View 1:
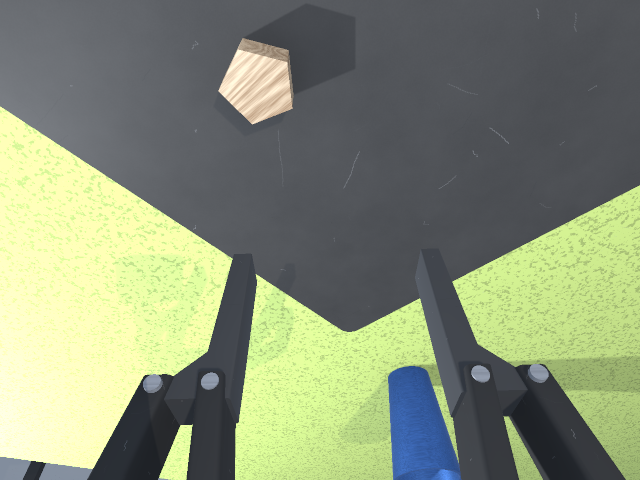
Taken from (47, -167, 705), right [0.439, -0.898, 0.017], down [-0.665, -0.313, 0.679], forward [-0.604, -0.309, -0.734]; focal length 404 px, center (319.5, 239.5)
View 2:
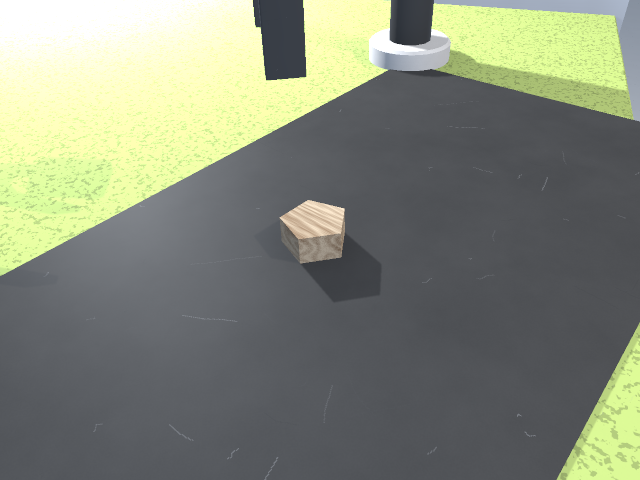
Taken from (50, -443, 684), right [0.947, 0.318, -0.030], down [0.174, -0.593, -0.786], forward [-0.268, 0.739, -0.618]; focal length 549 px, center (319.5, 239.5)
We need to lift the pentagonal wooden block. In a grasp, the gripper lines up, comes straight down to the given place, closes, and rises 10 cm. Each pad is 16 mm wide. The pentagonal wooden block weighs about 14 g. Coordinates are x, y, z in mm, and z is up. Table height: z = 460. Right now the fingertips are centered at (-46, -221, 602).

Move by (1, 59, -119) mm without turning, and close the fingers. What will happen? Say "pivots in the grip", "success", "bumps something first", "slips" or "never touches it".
never touches it
